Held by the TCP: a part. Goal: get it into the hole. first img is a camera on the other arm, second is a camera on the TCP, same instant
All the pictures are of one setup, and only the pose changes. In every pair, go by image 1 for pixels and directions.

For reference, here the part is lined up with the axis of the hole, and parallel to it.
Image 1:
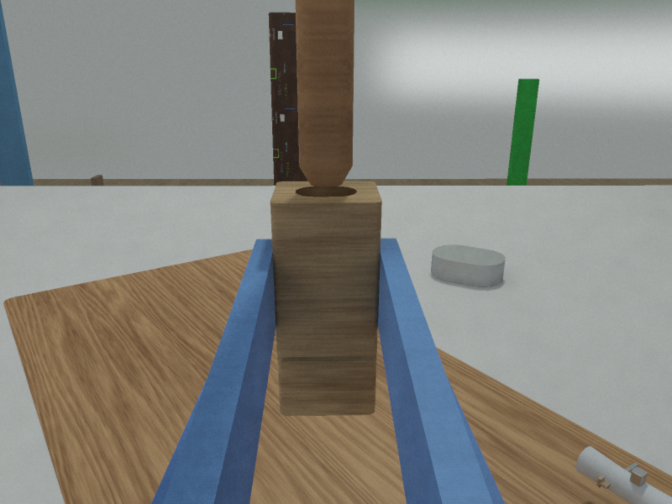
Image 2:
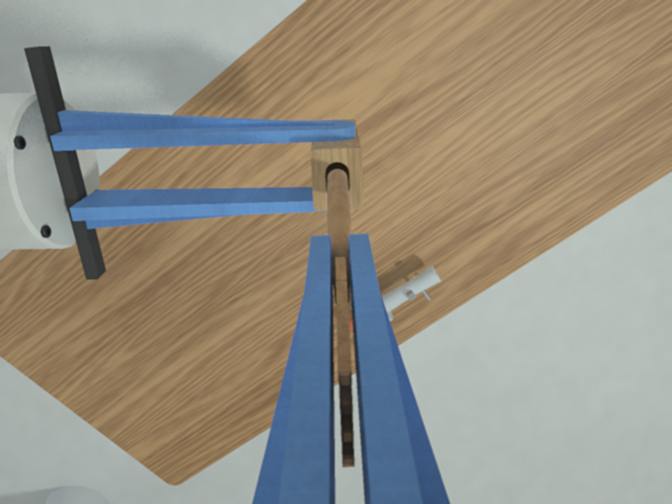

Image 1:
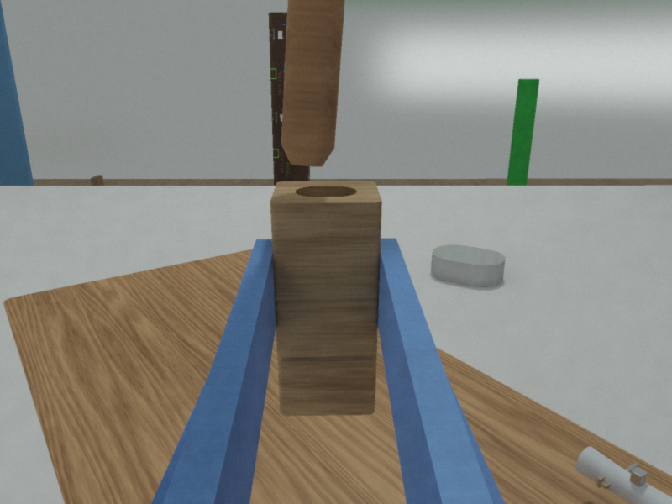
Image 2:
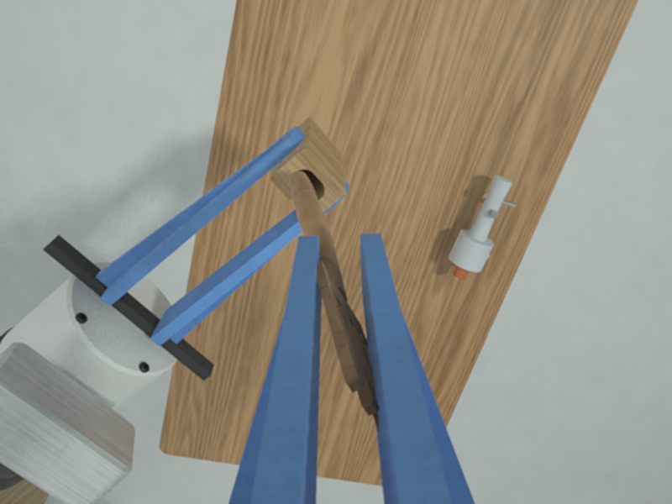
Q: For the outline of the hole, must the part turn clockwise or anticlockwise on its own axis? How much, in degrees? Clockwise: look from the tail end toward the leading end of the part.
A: anticlockwise, 12.3°
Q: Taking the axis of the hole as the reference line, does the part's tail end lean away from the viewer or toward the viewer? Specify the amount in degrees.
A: away, 6.5°

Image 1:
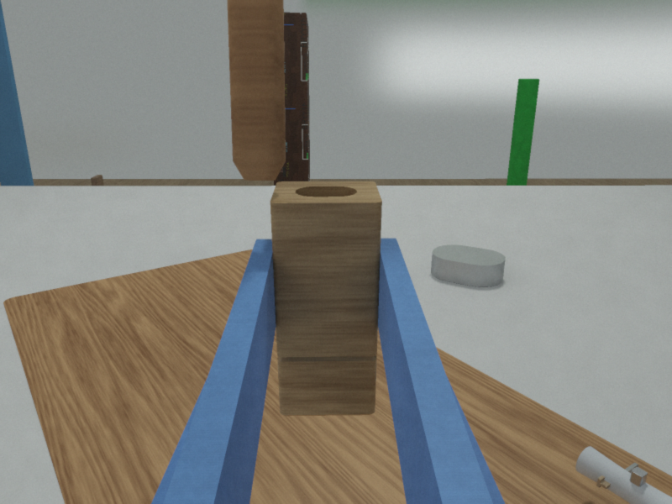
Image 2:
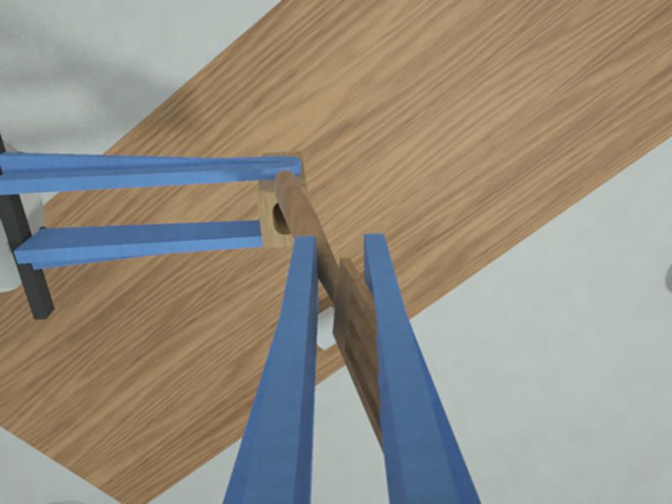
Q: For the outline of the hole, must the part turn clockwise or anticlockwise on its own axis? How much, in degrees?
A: anticlockwise, 7.6°
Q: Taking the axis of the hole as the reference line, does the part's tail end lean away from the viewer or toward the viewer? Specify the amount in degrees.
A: away, 8.4°

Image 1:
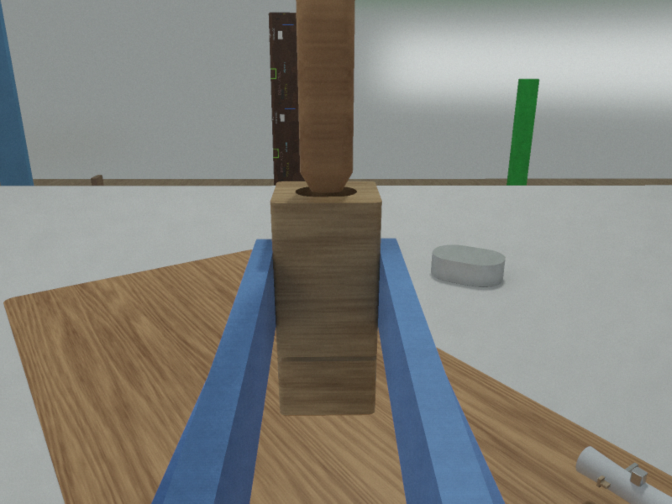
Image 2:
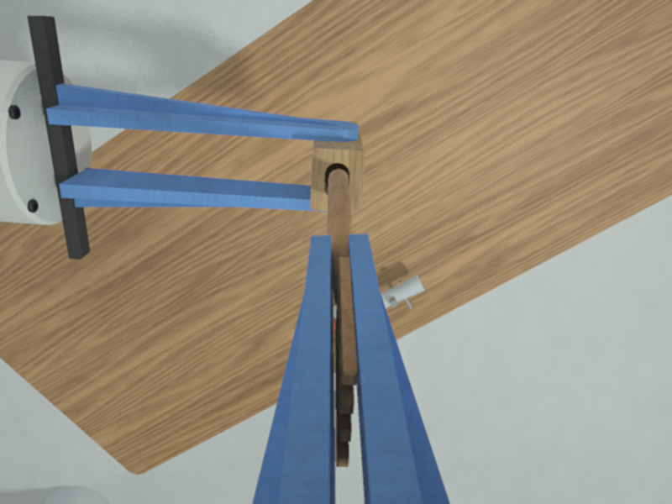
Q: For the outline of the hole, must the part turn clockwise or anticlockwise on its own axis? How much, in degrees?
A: 0.0°
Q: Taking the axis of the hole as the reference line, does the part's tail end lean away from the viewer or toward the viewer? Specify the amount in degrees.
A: toward, 0.1°

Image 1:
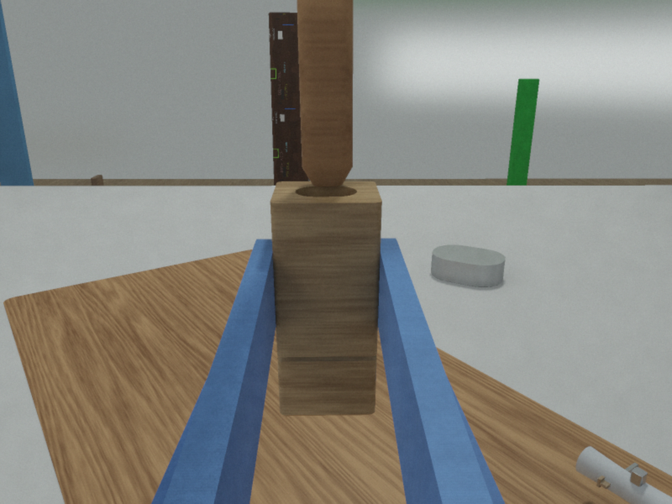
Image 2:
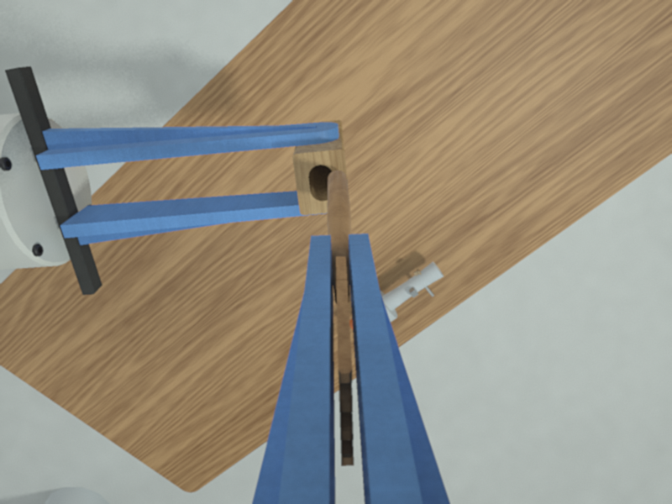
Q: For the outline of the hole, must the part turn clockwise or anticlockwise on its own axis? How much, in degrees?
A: anticlockwise, 4.0°
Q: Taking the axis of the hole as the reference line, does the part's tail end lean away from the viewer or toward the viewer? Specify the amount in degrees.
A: 0.0°
